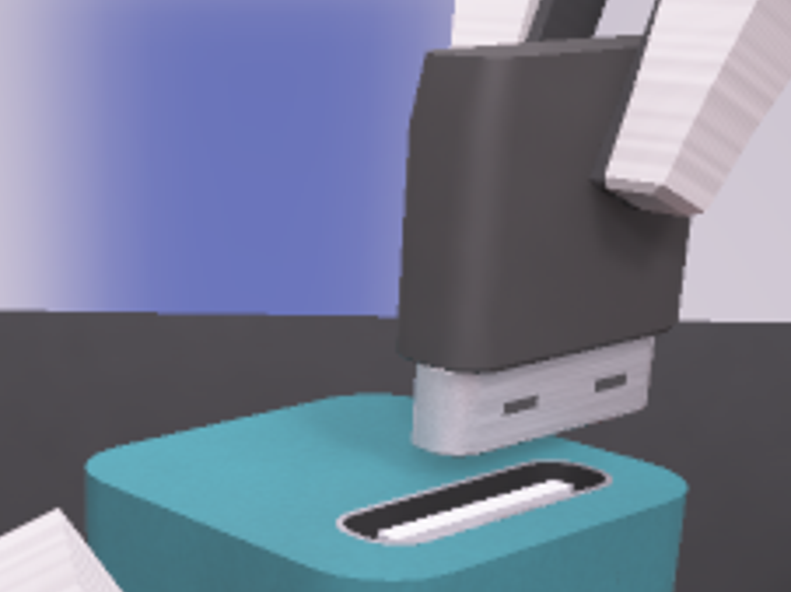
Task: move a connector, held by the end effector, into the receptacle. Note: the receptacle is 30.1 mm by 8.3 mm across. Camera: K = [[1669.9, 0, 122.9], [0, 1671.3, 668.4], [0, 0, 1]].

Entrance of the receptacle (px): [479, 500]
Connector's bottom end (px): [532, 424]
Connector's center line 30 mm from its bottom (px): [562, 100]
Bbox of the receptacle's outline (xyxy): [343, 463, 605, 541]
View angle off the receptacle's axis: 72°
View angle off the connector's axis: 74°
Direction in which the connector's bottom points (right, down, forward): [0.01, 0.91, 0.41]
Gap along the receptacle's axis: 3.1 mm
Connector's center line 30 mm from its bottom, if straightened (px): [562, 100]
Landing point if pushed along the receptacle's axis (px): [529, 454]
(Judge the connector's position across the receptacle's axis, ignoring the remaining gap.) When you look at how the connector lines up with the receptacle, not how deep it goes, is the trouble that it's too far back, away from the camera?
Yes
